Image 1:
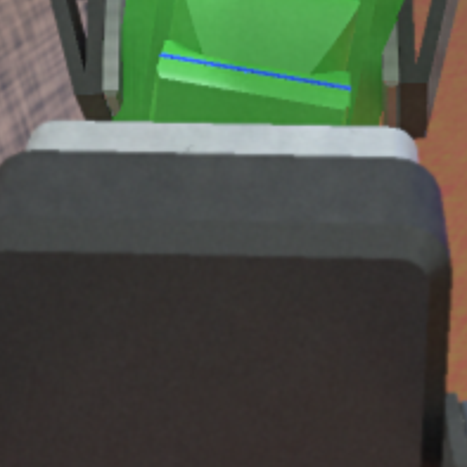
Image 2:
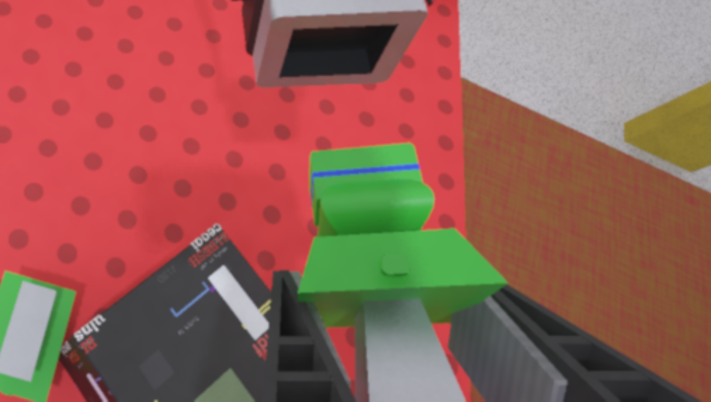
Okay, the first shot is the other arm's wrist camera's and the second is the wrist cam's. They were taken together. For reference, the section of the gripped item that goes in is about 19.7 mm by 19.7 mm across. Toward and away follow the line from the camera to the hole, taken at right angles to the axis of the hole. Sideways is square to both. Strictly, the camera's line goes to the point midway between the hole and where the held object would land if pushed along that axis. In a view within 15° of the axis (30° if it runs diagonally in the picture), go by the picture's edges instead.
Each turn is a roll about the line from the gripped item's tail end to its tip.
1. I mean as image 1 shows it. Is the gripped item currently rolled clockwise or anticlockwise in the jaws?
clockwise

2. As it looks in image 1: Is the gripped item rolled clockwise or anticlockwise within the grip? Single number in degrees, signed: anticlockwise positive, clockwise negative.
-12.9

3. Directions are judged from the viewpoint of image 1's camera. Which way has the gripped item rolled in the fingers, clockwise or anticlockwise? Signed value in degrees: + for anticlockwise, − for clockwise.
-12.9

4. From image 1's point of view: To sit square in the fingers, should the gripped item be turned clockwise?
no
